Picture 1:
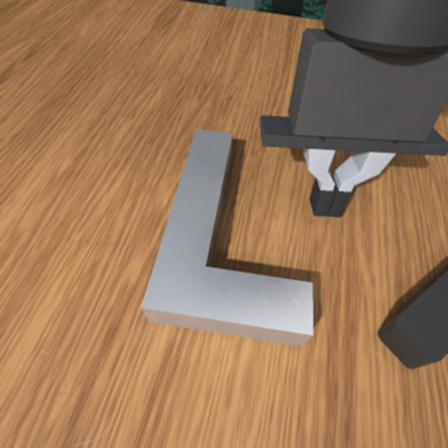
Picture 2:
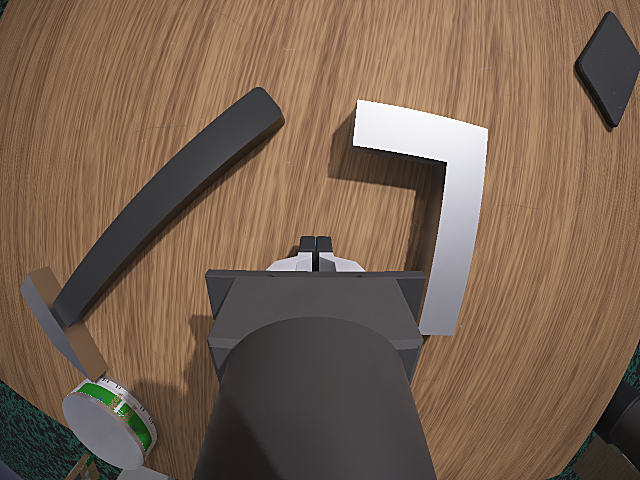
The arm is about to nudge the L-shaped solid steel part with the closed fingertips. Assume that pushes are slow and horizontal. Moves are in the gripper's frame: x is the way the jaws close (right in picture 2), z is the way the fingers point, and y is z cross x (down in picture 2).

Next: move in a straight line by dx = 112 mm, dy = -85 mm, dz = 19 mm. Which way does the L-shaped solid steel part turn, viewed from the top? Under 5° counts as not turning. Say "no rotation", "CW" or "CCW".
CW

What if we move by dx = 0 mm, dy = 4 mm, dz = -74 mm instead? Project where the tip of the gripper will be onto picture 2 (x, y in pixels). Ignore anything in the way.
(315, 350)

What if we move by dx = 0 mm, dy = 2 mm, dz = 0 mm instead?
(315, 253)

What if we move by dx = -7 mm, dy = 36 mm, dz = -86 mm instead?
(295, 428)
